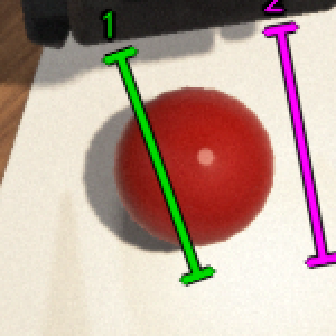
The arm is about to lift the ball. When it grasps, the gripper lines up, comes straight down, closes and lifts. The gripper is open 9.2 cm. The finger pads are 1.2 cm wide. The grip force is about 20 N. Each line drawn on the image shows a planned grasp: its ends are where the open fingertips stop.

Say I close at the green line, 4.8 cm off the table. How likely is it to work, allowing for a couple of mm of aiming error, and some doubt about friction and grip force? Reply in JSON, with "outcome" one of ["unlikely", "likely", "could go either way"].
{"outcome": "unlikely"}
